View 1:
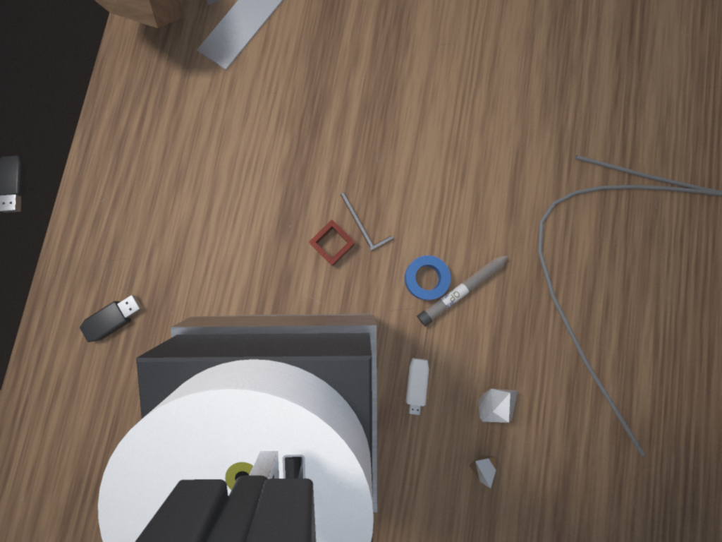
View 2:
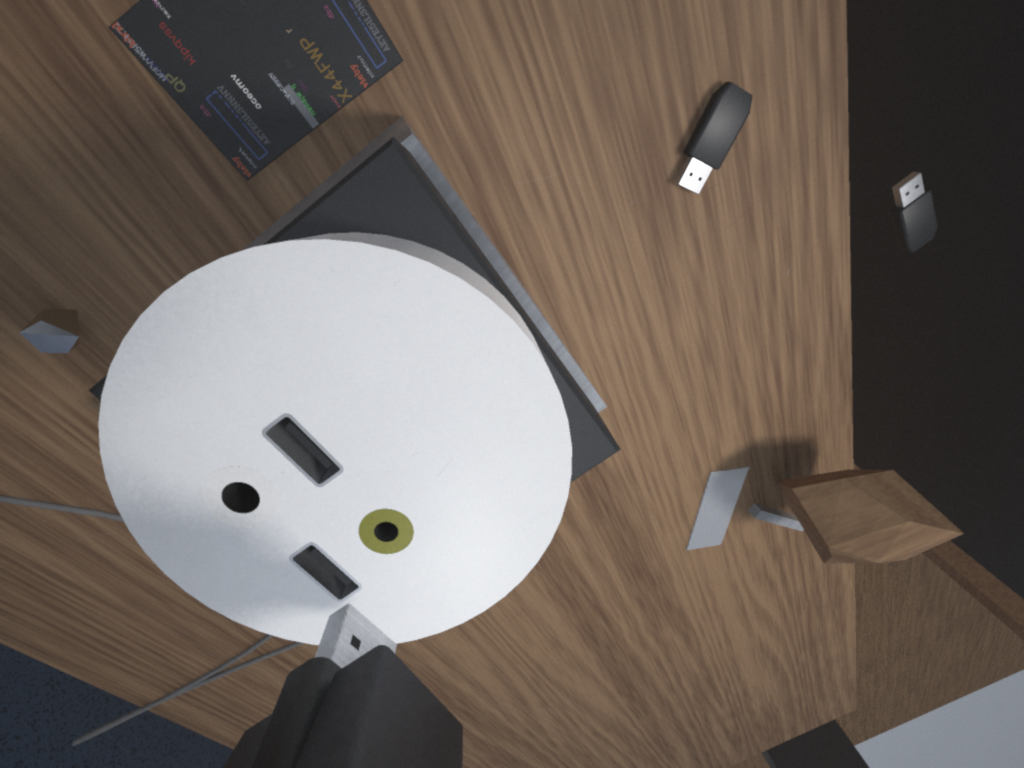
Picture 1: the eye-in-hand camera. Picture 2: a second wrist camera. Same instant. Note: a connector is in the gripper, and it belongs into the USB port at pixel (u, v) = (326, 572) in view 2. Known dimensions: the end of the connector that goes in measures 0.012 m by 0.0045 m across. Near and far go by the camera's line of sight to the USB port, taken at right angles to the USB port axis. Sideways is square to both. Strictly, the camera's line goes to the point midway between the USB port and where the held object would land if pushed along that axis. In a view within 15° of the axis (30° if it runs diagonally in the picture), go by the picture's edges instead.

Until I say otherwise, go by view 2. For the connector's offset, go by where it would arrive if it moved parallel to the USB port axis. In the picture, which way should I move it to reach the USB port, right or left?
left
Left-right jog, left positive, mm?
9.1 mm
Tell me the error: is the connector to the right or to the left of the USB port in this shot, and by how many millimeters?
To the right, 9.1 millimeters
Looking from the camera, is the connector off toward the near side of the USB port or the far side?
Far side
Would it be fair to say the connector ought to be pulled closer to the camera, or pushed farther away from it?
pulled
